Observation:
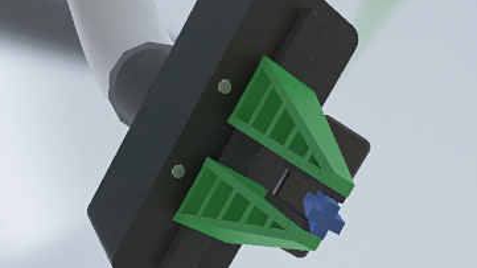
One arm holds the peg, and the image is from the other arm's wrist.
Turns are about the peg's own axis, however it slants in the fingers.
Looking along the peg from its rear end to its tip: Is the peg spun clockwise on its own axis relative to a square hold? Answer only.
Yes
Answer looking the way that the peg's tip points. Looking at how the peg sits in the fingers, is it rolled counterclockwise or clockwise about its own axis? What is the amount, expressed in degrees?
Clockwise, 3 deg
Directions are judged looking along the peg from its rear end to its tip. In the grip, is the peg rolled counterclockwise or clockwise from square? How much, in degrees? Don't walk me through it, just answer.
Clockwise, 3 deg
